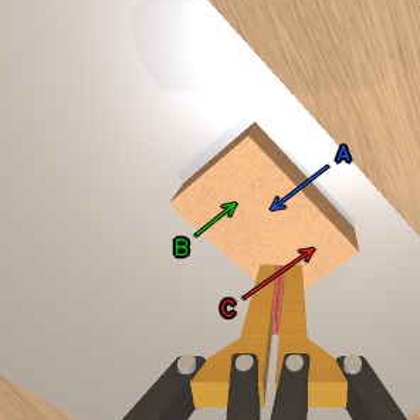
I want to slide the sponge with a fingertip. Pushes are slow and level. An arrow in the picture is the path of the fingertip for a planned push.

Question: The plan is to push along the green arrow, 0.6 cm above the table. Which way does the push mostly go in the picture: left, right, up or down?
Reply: right

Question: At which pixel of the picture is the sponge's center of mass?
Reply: (269, 216)

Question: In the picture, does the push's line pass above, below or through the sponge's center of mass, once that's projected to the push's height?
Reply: Above it

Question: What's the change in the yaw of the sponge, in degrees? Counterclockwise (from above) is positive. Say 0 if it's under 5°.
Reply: -17
